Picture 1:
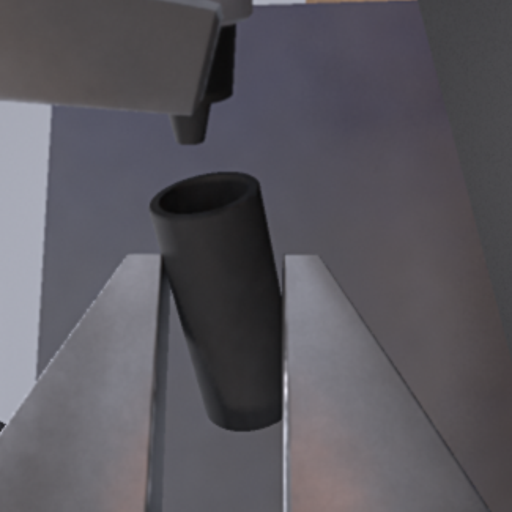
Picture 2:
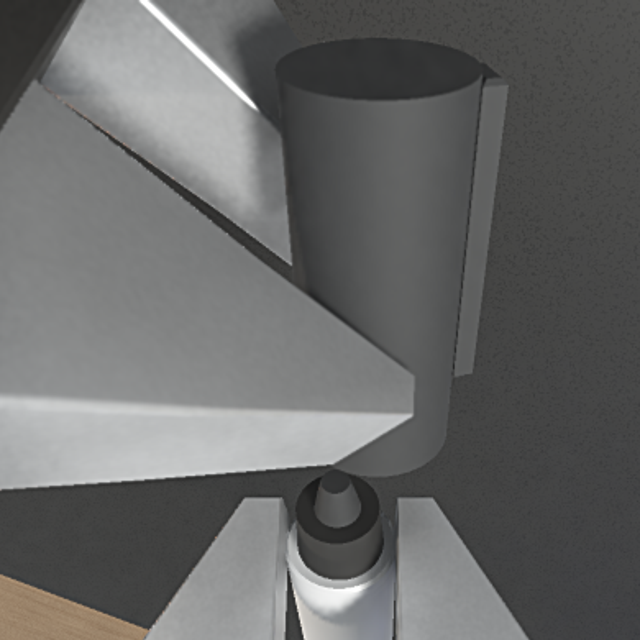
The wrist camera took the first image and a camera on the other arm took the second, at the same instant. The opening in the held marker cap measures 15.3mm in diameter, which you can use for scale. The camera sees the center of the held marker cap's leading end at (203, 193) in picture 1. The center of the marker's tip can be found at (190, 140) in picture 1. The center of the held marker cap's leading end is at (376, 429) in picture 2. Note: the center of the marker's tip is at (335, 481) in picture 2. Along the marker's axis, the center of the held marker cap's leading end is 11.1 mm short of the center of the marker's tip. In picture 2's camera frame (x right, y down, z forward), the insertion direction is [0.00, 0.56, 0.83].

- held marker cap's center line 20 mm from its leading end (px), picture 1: (228, 296)
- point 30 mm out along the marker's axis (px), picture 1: (198, 310)
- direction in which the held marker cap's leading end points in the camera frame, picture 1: [-0.18, -0.87, -0.46]
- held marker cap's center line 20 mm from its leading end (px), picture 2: (377, 295)
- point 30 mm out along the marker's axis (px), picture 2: (322, 328)
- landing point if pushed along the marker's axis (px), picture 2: (376, 476)
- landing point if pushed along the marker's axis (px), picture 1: (201, 128)

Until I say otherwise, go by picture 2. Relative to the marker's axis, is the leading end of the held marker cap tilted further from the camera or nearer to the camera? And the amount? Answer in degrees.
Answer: 10° nearer

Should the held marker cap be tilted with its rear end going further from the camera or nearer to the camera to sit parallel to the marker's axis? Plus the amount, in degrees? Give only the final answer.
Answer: 10° nearer

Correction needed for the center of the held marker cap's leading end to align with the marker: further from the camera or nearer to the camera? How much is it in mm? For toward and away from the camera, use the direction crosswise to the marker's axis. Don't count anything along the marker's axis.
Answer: 1 mm nearer

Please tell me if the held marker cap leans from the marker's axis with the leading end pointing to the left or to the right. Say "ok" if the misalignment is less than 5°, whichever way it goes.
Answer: ok

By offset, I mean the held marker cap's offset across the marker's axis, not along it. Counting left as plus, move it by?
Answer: 6 mm

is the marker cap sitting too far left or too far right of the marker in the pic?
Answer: too far right

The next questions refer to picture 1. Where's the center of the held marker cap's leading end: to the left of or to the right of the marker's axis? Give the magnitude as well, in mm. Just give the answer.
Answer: 2 mm right
